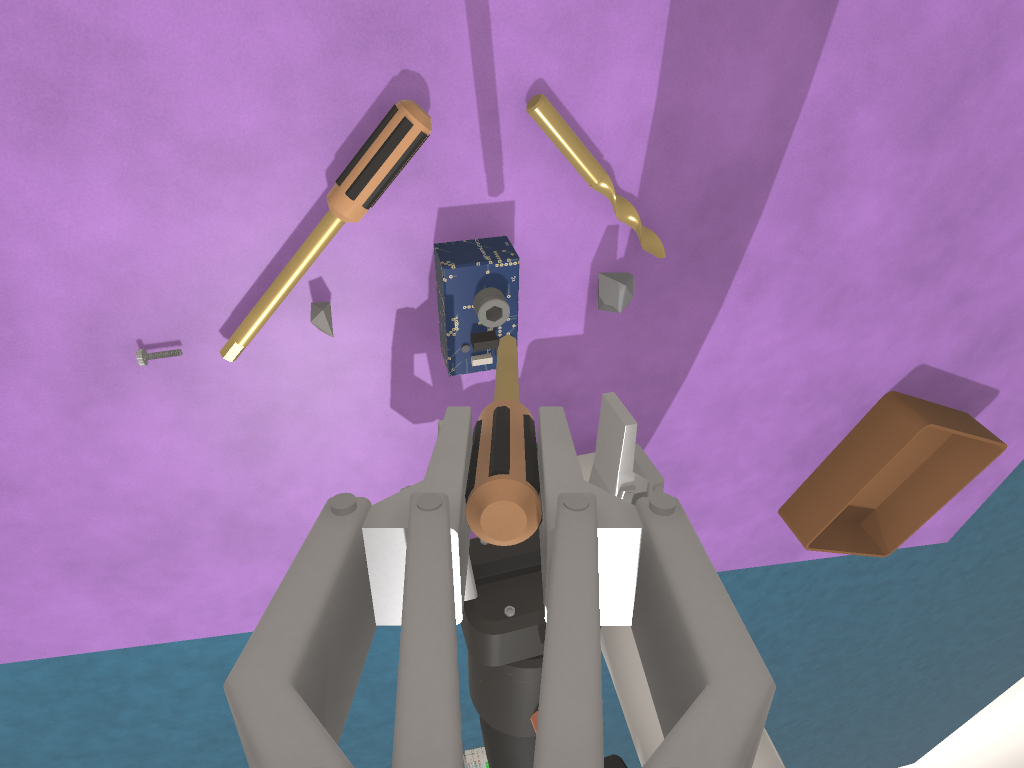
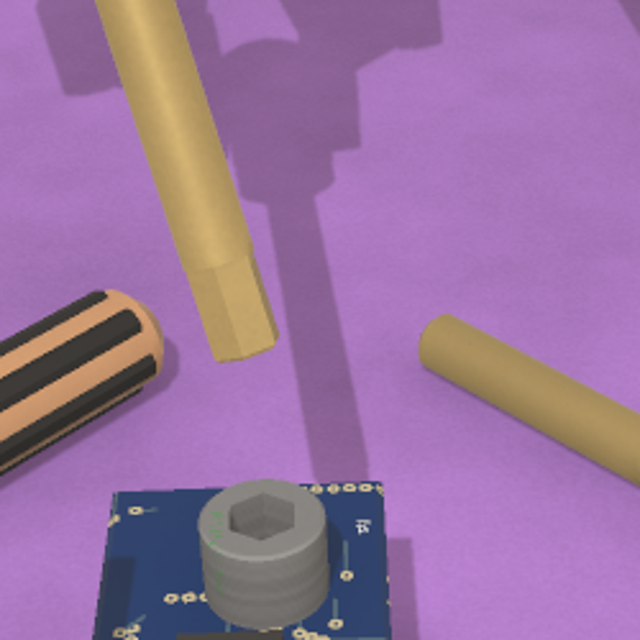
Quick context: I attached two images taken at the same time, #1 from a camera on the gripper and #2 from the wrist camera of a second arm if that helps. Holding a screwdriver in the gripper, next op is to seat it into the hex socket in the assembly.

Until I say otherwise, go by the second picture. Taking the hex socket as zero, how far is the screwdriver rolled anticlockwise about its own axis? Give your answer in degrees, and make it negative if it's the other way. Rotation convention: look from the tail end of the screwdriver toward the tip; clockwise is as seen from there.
-2
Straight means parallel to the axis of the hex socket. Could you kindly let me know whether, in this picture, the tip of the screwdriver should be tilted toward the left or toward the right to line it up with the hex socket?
The tip should be tilted toward the left.
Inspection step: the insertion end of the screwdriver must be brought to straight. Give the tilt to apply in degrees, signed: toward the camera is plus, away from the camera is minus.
-22°
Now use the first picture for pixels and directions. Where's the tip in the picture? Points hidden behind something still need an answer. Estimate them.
(507, 343)
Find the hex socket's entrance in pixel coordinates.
(494, 313)
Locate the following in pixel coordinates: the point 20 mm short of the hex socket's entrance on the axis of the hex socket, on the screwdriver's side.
(506, 340)
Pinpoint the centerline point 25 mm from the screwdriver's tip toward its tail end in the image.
(507, 361)
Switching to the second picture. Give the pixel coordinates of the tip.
(248, 351)
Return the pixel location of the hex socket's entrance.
(261, 516)
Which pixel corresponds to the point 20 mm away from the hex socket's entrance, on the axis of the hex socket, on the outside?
(250, 364)
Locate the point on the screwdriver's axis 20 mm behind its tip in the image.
(188, 164)
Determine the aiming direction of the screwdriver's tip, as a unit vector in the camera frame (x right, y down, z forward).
[0.29, 0.94, 0.19]
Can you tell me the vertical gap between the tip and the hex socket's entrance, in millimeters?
21.5
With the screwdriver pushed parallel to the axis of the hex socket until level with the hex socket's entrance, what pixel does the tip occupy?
(261, 516)
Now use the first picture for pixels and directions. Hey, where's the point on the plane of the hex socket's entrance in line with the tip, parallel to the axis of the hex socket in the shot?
(494, 313)
